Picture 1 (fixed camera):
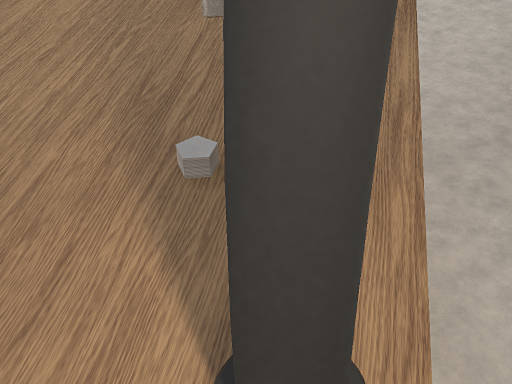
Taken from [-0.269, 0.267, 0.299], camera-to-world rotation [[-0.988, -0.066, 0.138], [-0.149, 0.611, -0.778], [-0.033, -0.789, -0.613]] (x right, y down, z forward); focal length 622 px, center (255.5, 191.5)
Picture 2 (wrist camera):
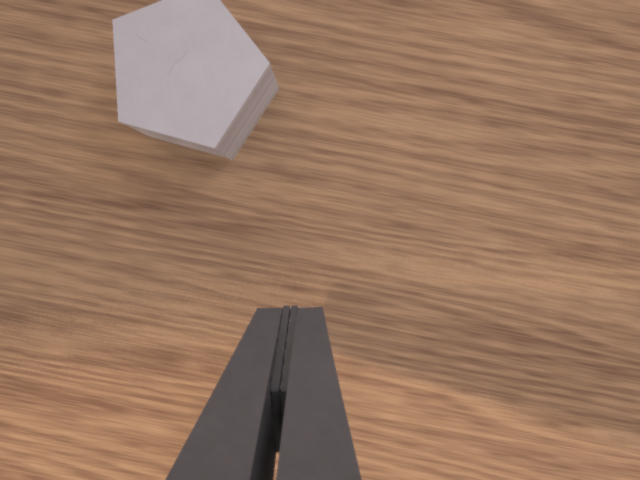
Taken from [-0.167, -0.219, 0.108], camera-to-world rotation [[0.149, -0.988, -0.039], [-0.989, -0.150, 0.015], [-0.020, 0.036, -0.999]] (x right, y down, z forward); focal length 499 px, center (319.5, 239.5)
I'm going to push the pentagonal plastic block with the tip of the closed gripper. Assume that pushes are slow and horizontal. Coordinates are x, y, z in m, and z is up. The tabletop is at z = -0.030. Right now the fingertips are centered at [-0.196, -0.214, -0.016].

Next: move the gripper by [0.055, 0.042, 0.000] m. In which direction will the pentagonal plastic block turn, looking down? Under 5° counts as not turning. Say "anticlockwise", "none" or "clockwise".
clockwise

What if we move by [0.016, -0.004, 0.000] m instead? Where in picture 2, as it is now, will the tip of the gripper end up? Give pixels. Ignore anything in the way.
[315, 272]

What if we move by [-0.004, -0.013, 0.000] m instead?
[341, 355]

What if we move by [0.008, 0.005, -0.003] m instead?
[279, 298]

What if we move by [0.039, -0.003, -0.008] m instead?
[328, 181]

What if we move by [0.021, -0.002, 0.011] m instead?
[311, 254]

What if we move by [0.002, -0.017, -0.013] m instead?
[357, 324]
